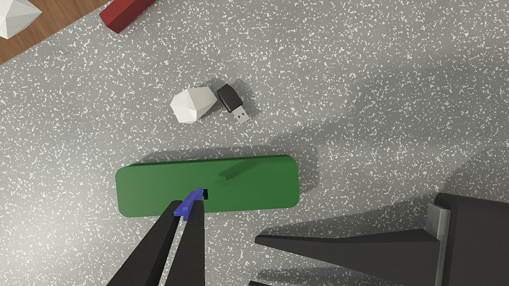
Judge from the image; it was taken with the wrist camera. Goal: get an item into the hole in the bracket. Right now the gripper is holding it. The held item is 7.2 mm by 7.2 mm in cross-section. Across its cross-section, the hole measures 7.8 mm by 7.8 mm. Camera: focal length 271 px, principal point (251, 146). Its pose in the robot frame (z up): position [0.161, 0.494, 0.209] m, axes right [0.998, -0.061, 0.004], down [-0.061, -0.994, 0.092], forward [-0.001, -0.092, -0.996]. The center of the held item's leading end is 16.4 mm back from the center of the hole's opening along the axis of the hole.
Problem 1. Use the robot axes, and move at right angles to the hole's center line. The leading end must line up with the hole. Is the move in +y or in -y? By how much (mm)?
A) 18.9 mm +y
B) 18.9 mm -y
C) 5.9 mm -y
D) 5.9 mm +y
C
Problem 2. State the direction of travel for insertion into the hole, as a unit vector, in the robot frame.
[0.00, 0.00, -1.00]
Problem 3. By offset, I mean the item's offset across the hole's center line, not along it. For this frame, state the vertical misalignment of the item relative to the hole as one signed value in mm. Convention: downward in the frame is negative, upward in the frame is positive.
+5.9 mm
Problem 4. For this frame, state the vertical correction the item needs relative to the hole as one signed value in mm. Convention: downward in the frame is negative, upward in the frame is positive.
-5.9 mm
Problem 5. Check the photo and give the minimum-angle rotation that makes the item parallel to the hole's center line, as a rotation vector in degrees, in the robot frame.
[0, 0, 0]
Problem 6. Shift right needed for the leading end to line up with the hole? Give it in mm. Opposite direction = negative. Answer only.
0.4
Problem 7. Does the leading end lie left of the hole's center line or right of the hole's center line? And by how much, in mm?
left, 0.4 mm
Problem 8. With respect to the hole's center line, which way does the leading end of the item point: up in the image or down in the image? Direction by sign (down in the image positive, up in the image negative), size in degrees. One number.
0
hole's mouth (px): (202, 194)
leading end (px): (197, 192)
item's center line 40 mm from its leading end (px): (181, 213)
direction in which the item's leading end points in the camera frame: [0.00, -0.09, 1.00]
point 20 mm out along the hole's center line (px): (197, 202)
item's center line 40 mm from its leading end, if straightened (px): (182, 212)
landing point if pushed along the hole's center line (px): (201, 186)
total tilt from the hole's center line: 0 deg
